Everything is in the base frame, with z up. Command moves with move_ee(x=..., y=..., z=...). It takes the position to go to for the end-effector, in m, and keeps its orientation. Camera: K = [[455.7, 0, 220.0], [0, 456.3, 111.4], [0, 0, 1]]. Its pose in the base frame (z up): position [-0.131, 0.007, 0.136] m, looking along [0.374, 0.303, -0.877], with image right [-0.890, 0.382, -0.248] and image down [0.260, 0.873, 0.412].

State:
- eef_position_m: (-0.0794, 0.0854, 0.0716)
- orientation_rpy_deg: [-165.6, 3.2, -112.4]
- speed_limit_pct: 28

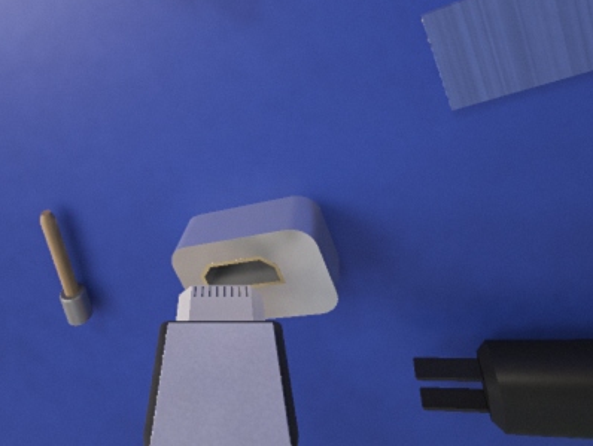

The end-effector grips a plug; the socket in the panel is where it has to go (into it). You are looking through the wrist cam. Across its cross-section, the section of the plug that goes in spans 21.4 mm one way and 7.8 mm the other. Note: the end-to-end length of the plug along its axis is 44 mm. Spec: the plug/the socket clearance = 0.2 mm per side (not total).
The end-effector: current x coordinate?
-0.0794
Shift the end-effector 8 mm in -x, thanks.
move_ee(x=-0.0874, y=0.0854, z=0.0716)
